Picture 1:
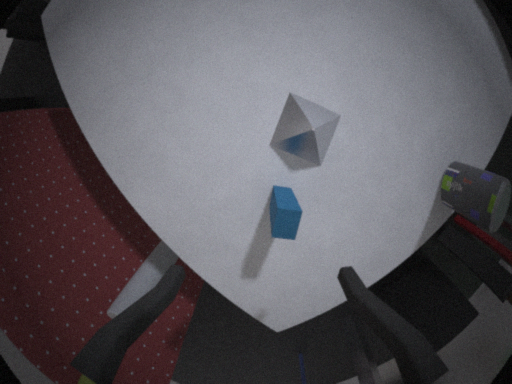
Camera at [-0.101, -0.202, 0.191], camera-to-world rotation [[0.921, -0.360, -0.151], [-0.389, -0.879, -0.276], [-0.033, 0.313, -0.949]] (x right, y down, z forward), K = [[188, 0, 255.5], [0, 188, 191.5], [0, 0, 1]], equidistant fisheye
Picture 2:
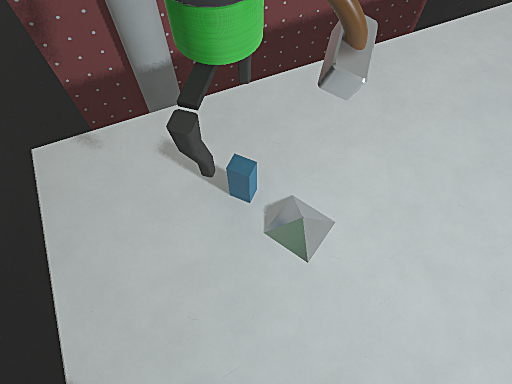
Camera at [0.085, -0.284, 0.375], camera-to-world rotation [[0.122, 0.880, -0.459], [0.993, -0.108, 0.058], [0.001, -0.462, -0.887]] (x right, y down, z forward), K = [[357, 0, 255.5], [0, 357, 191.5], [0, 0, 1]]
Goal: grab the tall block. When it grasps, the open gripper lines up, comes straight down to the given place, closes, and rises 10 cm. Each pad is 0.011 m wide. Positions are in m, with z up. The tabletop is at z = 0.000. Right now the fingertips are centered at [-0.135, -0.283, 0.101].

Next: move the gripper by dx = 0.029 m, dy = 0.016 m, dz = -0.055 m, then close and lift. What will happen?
It's held firmly, and lifts cleanly.
